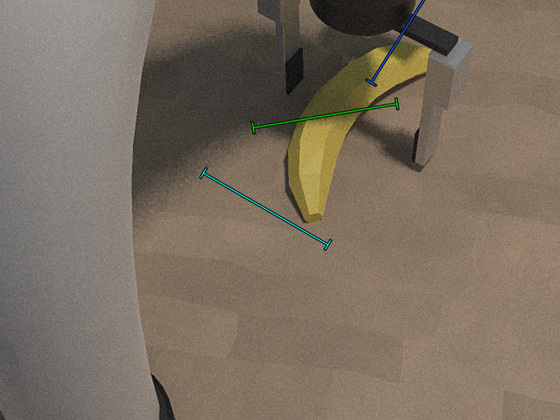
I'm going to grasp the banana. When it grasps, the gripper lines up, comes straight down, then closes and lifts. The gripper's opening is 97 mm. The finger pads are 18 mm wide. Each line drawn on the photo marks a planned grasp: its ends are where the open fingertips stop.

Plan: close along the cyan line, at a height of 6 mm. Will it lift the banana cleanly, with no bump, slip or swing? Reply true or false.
false
